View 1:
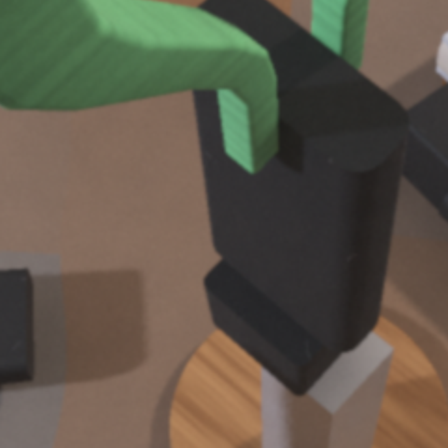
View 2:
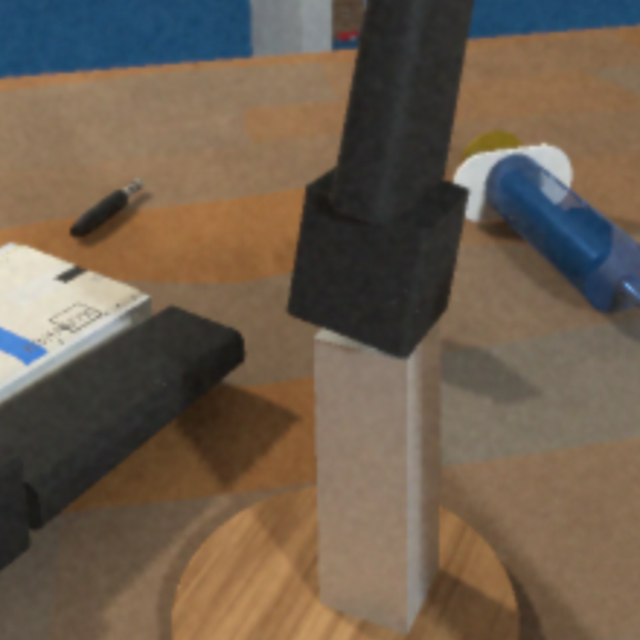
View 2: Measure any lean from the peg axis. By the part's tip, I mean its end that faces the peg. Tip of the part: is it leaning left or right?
Left.
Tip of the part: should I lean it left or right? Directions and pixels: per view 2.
Right.
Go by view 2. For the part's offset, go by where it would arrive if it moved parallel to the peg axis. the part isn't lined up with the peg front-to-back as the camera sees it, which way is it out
forward, toward the camera
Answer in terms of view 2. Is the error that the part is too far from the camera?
No
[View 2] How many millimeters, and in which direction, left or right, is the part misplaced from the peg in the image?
1.7 mm, left
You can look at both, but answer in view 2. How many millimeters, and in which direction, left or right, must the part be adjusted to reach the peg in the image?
1.7 mm, right
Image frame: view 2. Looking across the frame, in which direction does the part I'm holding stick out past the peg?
To the left.
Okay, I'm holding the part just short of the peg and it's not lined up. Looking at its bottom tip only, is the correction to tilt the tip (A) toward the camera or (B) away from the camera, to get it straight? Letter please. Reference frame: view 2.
B
